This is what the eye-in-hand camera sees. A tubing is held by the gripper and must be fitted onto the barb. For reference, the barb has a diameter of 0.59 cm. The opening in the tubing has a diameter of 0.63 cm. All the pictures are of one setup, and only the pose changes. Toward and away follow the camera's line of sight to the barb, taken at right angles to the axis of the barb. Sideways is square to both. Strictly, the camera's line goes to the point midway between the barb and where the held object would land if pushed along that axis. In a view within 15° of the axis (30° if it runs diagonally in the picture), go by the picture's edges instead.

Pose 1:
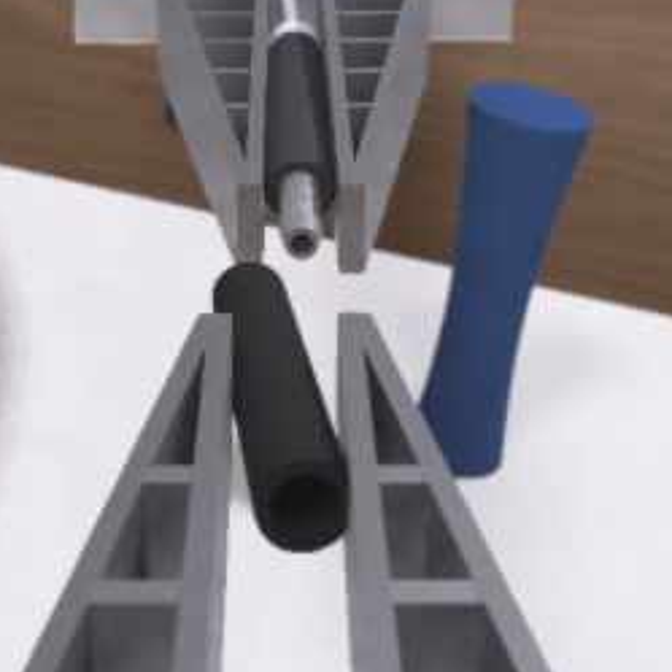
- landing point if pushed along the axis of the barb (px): (250, 254)

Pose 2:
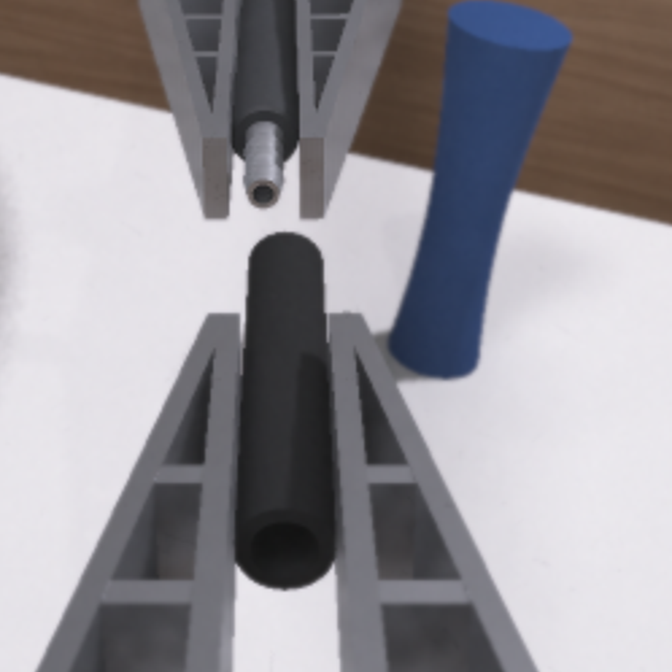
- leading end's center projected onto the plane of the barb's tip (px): (285, 180)

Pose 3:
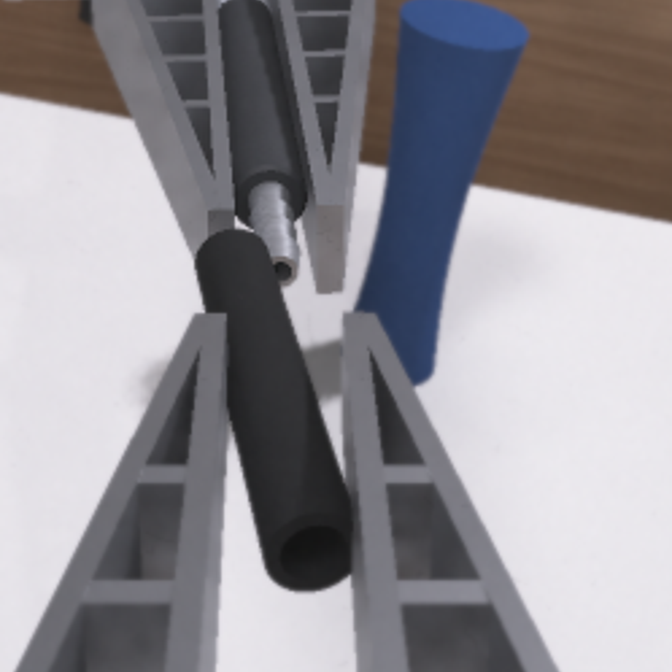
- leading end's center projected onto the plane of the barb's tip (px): (231, 256)

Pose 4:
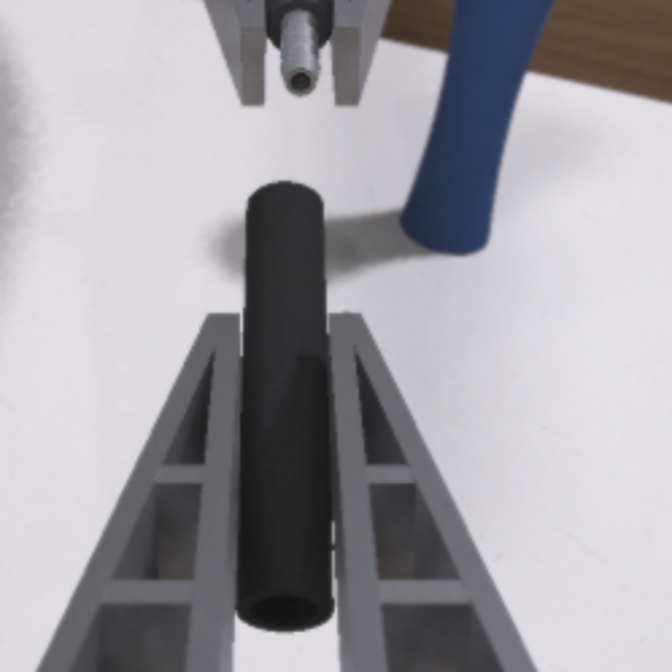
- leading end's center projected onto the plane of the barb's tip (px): (284, 76)

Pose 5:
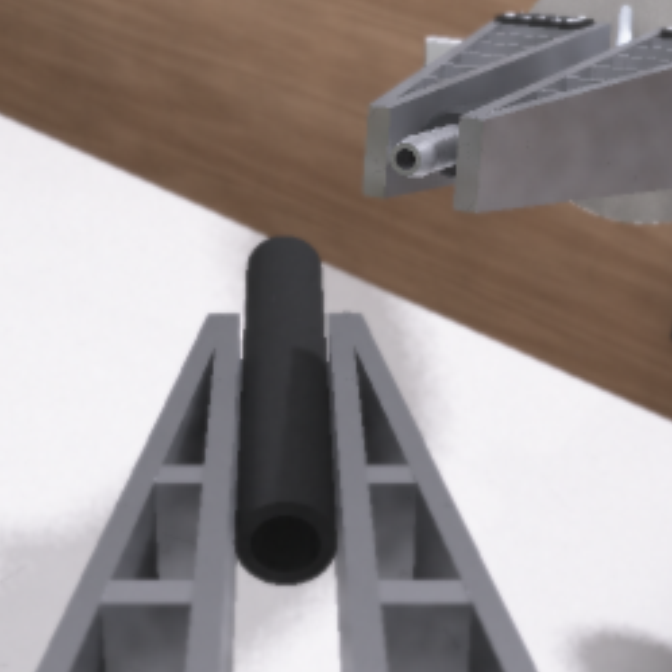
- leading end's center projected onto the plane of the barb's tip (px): (368, 233)

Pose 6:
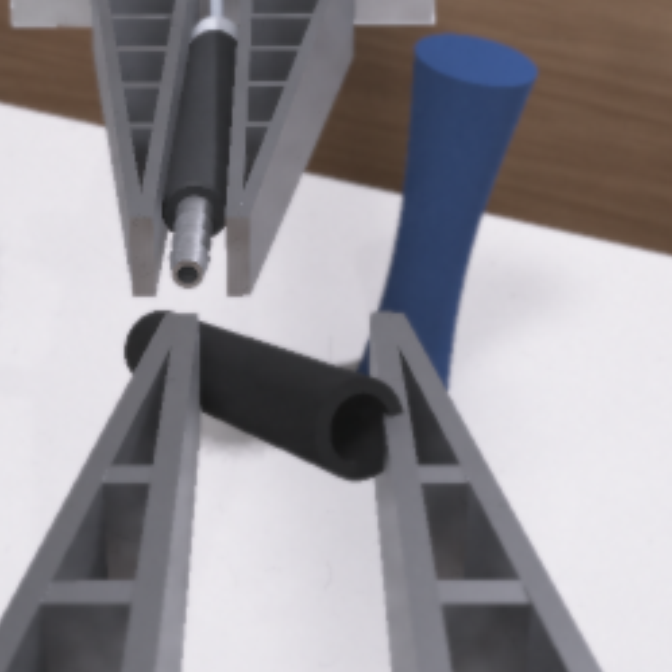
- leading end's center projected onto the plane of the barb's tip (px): (174, 243)

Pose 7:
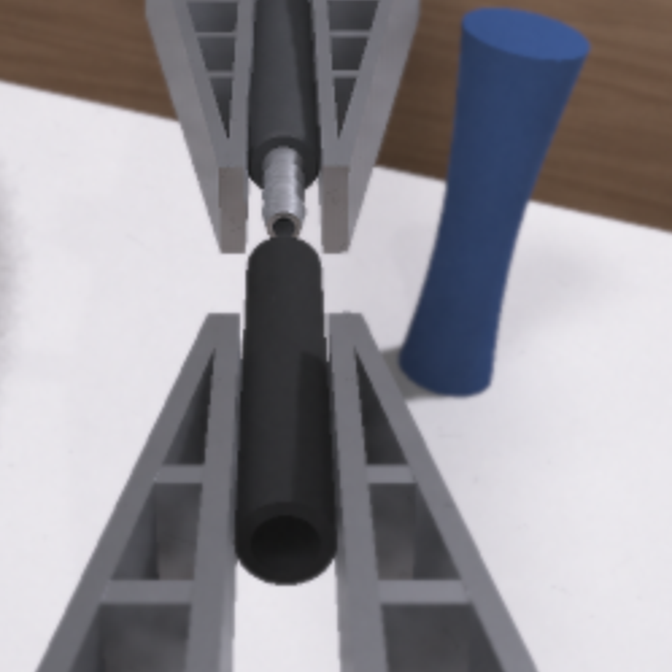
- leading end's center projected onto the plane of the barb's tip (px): (283, 227)

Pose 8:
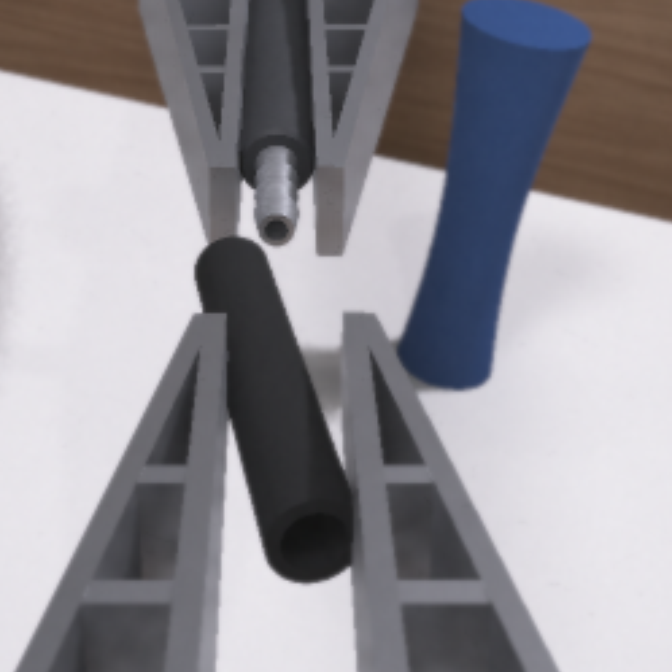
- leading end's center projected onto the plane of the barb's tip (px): (232, 248)
